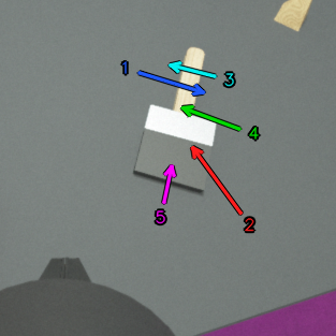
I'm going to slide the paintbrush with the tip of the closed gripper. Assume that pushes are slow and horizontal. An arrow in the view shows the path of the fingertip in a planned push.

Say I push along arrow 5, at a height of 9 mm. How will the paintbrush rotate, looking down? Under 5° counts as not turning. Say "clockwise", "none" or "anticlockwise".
none

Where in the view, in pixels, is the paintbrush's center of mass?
[179, 126]

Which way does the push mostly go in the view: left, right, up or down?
up
